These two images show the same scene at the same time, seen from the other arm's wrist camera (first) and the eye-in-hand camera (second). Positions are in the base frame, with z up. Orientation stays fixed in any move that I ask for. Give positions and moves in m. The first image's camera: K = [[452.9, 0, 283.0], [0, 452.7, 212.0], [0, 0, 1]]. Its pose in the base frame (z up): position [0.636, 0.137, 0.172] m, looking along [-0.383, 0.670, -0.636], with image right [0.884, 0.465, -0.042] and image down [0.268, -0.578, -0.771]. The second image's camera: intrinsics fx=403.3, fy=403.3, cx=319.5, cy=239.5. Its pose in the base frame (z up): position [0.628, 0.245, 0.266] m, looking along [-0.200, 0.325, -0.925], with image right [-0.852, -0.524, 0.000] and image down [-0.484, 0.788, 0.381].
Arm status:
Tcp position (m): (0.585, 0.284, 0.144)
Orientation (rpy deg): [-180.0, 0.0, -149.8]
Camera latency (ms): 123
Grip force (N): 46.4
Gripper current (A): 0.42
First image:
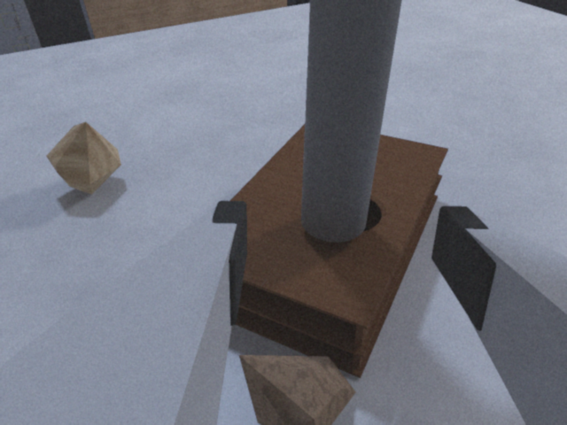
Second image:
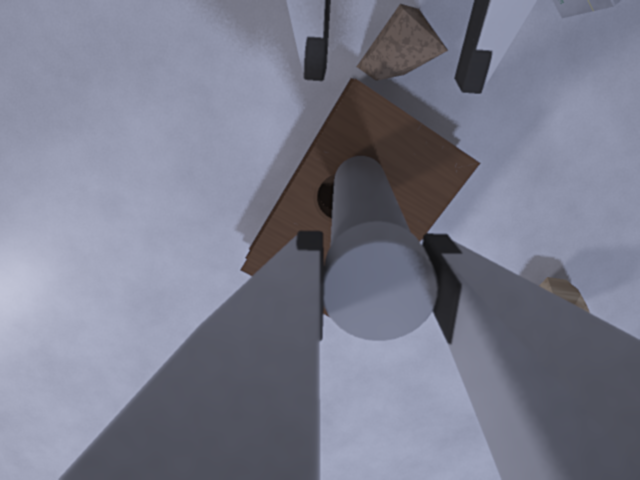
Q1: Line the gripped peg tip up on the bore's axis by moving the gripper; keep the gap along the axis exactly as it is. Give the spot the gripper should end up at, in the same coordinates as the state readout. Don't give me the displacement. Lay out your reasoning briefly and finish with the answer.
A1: Now at (0.585, 0.284, 0.144)
Move by (0.003, 0.015, 0.000)
x: 0.585 + 0.003 = 0.588
y: 0.284 + 0.015 = 0.299
z: 0.144 + 0.000 = 0.144
Final answer: (0.588, 0.299, 0.144)
